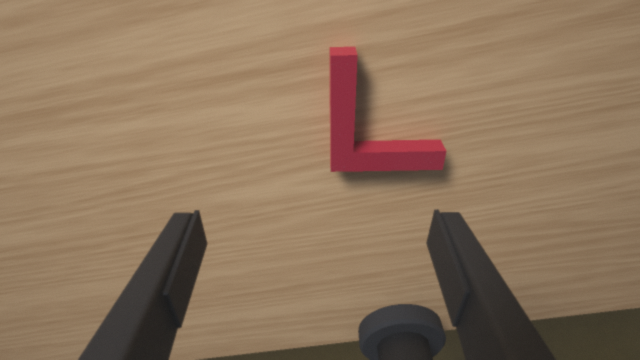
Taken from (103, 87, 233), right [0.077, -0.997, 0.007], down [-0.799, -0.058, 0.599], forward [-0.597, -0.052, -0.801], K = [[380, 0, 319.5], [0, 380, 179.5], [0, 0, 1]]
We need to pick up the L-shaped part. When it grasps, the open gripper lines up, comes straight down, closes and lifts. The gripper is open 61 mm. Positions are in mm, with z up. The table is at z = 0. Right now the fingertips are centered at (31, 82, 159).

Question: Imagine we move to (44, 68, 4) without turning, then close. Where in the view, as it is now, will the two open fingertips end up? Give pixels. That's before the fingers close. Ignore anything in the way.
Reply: (289, 25) and (394, 25)

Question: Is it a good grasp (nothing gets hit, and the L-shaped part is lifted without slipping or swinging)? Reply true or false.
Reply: false

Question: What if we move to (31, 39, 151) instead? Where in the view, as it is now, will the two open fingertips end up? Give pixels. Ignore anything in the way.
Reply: (358, 215) and (566, 215)

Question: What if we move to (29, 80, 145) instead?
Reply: (221, 201) and (422, 200)
